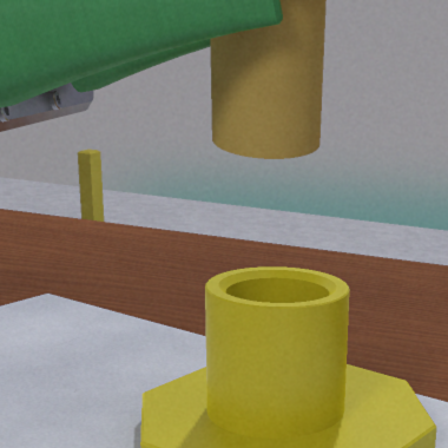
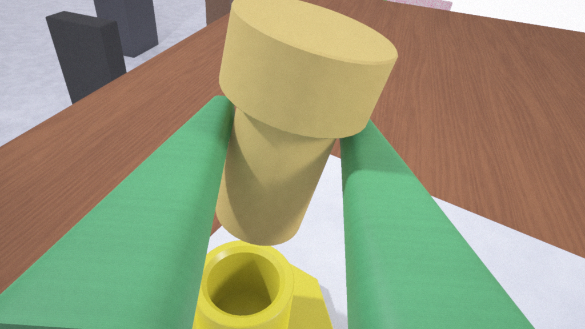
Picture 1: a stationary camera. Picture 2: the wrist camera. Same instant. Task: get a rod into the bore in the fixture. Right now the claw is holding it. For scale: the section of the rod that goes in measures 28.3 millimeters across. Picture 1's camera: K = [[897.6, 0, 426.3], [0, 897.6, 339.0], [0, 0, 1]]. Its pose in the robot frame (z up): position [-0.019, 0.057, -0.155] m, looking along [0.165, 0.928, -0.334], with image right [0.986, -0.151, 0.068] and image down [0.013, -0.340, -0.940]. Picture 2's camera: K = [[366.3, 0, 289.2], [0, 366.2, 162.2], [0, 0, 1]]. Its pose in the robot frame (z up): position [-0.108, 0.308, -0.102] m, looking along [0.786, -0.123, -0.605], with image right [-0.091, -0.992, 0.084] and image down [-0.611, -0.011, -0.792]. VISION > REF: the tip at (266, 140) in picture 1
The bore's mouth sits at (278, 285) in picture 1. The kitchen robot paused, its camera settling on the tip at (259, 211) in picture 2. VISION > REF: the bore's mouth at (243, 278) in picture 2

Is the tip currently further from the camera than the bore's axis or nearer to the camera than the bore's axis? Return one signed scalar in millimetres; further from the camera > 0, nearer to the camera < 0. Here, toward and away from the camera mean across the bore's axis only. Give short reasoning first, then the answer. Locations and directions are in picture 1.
Picture 1: tip at (266, 140), bore at (278, 285)
Picture 2: tip at (259, 211), bore at (243, 278)
Let g be the gap along the axis, d the offset away from picture 1's camera, and s the offset to the right in picture 1
s ≈ -3.6 mm
In picture 1 it looks 38.3 mm out along the axis: 0.96 g + 0.28 d = 38.3
In picture 2 it looks 4.6 mm across the axis (right is positive): -1.0 d - 0.01 s = 4.6
Solving: g = 41.2 mm, d = -4.6 mm
Final answer: -4.6
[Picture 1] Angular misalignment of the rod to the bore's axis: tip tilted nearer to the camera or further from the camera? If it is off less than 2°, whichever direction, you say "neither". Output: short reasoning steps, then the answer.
If it were straight, the rod would be seen about 82° from end-on
It's seen about 72° from end-on
Its upper end leans 82 - 72 = 10° nearer to the camera, so its tip points further from the camera
Final answer: further
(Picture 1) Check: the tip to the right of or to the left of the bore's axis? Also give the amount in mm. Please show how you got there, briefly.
Tip at (266, 140), bore at (278, 285)
Gap along the axis ≈ 41.3 mm
Pushed straight in, it lands at (265, 289)
Its miss has a component of 12.9 px to the left
Scale that way ≈ 3.57 px/mm
Offset = 12.9 / 3.57 = 3.6 mm
Final answer: left, 3.6 mm
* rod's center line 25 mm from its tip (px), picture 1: (267, 44)
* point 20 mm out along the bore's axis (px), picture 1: (279, 216)
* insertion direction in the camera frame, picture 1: [-0.07, 0.94, 0.33]
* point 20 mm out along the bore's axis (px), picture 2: (244, 245)
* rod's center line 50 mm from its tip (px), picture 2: (303, 70)
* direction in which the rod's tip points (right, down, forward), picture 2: [-0.27, 0.78, 0.57]
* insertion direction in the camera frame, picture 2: [-0.08, 0.79, 0.61]
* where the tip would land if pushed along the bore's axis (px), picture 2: (255, 286)
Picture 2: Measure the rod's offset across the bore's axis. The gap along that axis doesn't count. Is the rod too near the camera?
Yes
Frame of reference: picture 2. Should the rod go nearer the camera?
No
